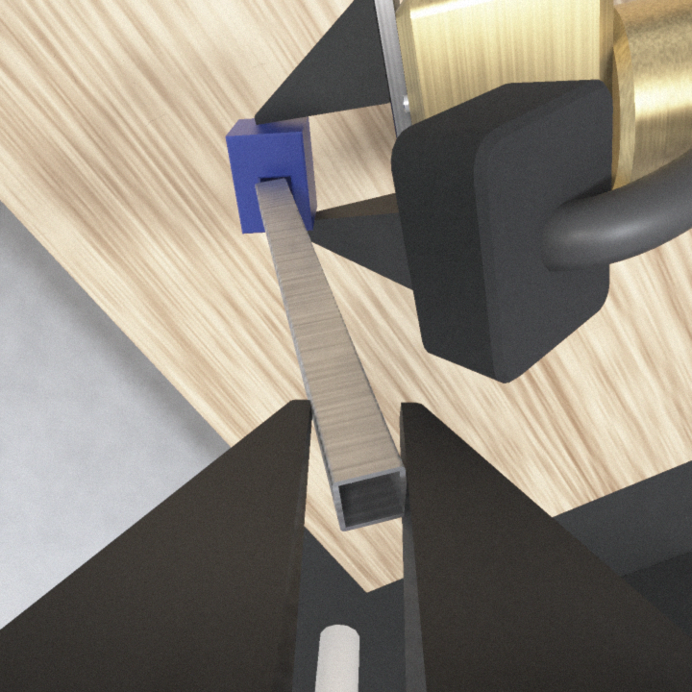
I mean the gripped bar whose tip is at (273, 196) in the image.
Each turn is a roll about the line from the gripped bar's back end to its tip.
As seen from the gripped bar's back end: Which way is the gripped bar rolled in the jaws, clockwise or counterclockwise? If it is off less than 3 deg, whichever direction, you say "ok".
counterclockwise
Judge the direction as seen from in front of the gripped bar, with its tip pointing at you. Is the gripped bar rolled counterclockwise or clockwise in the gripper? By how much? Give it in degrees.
7 deg clockwise
